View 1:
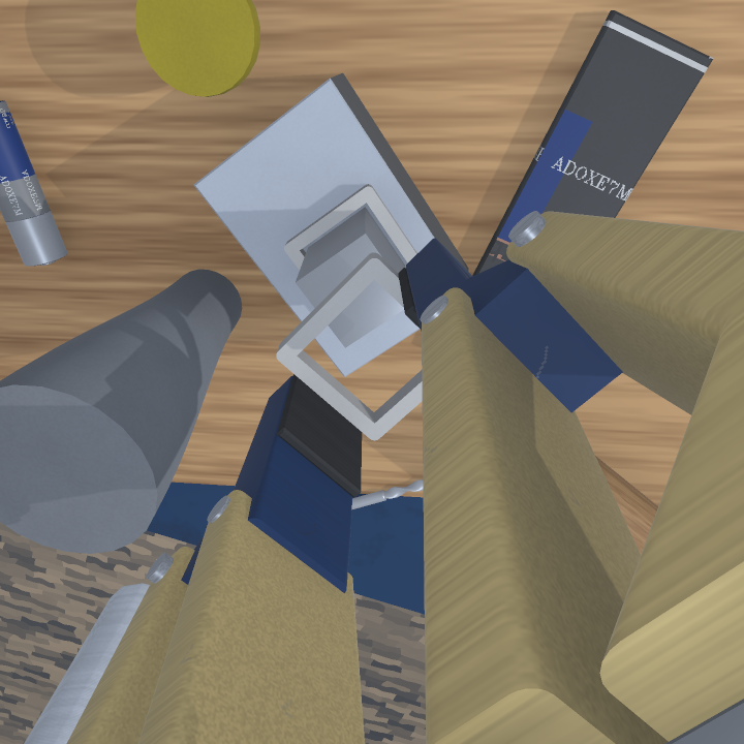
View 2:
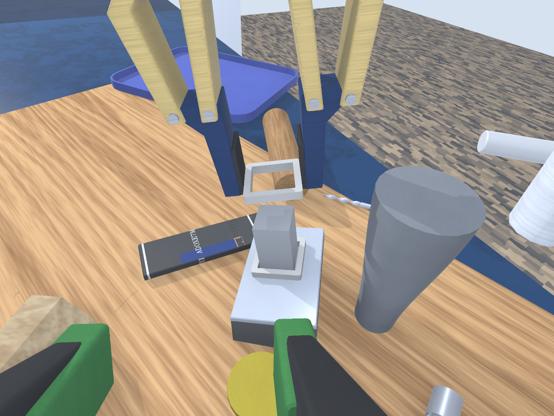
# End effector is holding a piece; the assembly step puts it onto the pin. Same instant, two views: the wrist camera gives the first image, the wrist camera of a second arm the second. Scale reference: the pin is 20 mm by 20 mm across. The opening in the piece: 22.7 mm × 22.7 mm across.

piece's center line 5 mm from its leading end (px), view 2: [272, 176]
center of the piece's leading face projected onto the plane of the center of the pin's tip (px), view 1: [372, 320]

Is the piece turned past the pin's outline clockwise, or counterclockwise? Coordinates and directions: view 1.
counterclockwise

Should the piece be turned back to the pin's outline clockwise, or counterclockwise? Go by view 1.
clockwise

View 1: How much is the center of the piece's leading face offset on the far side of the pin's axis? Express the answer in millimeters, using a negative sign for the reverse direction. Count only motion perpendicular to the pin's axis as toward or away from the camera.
7

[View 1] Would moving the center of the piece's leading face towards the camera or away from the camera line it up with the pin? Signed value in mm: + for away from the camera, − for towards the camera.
-7
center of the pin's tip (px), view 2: [273, 217]

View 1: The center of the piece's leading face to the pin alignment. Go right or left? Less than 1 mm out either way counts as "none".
left
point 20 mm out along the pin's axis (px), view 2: [269, 188]
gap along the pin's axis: 16 mm
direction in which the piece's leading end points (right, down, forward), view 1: [-0.02, -0.40, 0.92]
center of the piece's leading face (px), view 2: [273, 184]
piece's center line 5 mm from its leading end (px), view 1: [374, 354]
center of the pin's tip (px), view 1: [355, 292]
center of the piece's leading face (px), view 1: [373, 346]
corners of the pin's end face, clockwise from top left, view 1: [295, 282], [365, 233], [414, 303], [345, 348]
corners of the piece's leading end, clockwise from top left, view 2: [247, 171], [299, 165], [303, 199], [244, 205]
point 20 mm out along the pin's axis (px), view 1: [353, 321]
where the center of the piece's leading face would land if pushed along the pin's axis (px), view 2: [276, 207]

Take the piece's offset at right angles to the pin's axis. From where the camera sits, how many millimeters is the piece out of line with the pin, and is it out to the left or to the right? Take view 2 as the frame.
3 mm, to the right

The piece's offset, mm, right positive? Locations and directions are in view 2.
3 mm
